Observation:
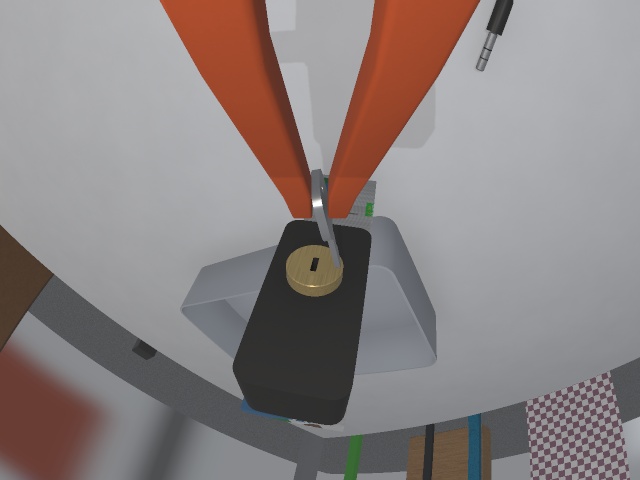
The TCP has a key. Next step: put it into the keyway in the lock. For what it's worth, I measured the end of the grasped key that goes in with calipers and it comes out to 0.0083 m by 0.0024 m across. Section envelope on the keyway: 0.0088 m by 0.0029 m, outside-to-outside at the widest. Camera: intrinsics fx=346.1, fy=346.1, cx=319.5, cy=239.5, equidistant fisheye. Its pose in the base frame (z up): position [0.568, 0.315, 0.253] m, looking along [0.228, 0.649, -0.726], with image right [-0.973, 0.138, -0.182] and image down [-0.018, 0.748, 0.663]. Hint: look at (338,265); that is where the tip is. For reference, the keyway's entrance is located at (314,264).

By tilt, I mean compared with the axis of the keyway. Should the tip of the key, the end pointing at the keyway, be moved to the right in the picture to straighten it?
No
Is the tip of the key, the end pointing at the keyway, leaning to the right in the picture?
Yes
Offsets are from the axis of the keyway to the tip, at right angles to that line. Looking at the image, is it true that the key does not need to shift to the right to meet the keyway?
Yes
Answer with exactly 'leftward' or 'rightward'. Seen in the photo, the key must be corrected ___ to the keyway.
leftward
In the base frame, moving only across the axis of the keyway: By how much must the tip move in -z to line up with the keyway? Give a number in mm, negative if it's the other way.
-0.9
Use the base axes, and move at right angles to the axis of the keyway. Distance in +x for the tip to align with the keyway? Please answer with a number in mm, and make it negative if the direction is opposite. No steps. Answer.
+11.0
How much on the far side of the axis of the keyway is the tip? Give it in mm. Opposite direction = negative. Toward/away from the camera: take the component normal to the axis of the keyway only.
-0.5
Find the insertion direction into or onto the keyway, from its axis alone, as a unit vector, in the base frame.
[0.16, 0.99, 0.00]
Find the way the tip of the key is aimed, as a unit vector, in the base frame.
[-0.08, 1.00, -0.01]
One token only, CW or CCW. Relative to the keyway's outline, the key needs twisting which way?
CW
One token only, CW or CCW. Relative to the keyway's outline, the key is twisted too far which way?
CCW
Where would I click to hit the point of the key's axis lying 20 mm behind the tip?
(329,233)
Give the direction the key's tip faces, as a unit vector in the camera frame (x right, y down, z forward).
[0.22, 0.74, 0.64]
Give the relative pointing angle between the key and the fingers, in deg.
34.8
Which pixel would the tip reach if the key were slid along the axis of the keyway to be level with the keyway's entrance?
(338,266)
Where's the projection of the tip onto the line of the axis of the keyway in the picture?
(314,263)
